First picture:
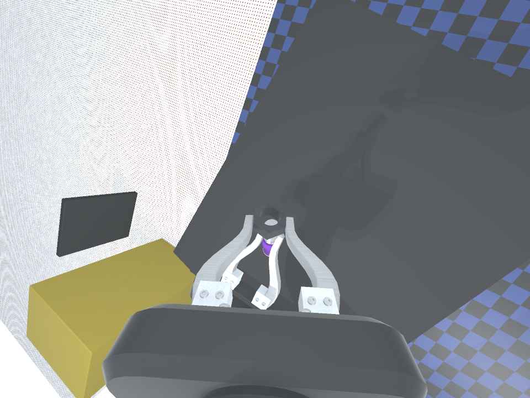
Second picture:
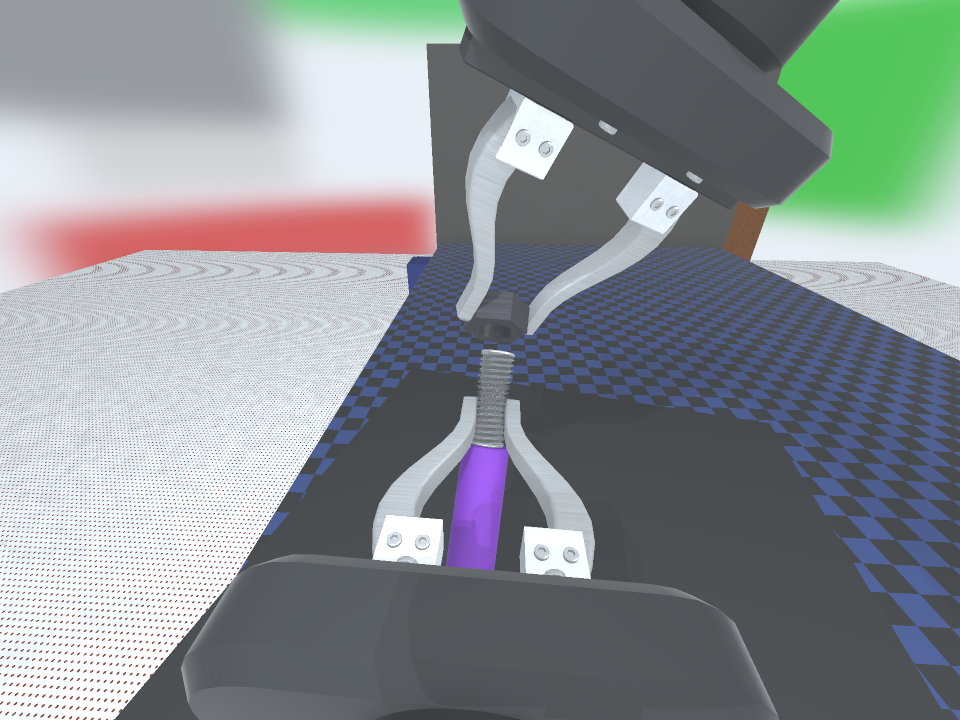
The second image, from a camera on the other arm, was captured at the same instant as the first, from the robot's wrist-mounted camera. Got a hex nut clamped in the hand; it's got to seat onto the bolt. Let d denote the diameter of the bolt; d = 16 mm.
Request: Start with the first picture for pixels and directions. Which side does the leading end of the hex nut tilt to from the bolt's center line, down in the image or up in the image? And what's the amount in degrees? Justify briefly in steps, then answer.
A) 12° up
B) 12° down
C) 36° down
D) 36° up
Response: Leading end at [268, 223]
10 mm back along its center line: [269, 218]
If it were straight, that would be at [268, 220]
The difference has a component of 2.4 px up in the image
At about 1.19 px/mm, that's 2.4 / 1.19 = 2.0 mm
Its back end leans asin(2.0 / 10) = 12° that way, so its leading end points down in the image
Answer: B
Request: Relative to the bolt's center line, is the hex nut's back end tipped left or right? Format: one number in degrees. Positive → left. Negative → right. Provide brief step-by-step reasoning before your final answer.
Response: Leading end at [268, 223]
10 mm back along its center line: [269, 218]
If it were straight, that would be at [268, 220]
The difference has a component of 1.3 px right
At about 1.23 px/mm, that's 1.3 / 1.23 = 1.1 mm
Its back end leans asin(1.1 / 10) = 6° that way, so its leading end points left
Answer: -6
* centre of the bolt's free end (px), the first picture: [271, 227]
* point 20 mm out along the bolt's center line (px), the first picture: [272, 221]
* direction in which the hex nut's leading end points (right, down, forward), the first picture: [-0.10, 0.55, 0.83]
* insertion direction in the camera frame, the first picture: [0.01, 0.38, 0.93]
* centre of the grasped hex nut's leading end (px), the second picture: [494, 331]
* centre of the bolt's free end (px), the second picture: [498, 352]
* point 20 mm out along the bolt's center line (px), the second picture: [503, 310]
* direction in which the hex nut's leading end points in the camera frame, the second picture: [-0.13, 0.94, -0.33]
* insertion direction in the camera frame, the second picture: [-0.13, 0.99, -0.10]
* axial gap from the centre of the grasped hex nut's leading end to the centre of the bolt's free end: 9.3 mm
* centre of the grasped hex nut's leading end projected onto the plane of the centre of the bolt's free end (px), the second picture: [491, 351]
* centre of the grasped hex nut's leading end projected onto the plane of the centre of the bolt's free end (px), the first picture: [268, 226]
